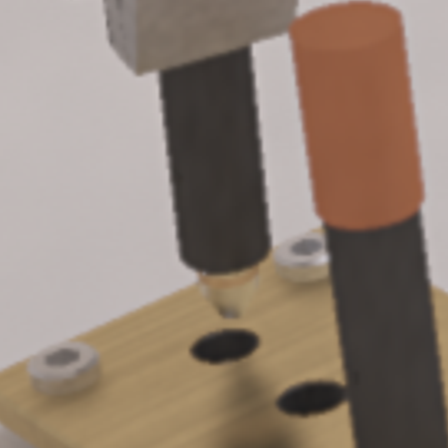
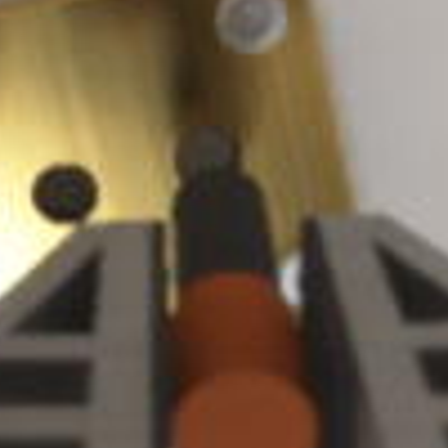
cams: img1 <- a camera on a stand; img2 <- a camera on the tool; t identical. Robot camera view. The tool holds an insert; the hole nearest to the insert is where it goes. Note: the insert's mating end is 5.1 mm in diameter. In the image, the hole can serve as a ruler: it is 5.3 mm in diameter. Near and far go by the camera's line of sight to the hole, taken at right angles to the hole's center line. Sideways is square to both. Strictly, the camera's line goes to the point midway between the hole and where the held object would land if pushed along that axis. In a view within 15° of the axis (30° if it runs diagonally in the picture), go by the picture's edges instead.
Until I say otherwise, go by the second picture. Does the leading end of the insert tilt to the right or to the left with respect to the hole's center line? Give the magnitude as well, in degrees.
right, 5°

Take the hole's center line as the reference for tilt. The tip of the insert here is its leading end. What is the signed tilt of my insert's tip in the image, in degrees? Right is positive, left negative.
5°

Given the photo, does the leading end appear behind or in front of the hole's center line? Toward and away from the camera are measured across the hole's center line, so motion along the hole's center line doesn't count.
behind

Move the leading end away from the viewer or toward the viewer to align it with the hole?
toward
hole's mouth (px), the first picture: (225, 346)
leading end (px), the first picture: (232, 311)
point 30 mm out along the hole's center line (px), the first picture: (175, 27)
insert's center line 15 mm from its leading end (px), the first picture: (215, 161)
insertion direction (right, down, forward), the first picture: [0.04, 0.90, 0.43]
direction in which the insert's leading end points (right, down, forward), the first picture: [-0.02, 0.87, 0.50]
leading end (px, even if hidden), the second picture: (215, 183)
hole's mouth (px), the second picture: (208, 160)
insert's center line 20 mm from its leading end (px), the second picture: (226, 276)
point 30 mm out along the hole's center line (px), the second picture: (266, 297)
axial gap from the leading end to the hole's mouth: 2.8 mm
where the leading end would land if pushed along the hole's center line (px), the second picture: (211, 172)
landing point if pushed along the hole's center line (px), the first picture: (236, 340)

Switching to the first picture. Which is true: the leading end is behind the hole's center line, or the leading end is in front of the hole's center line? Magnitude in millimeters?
behind, 0.6 mm
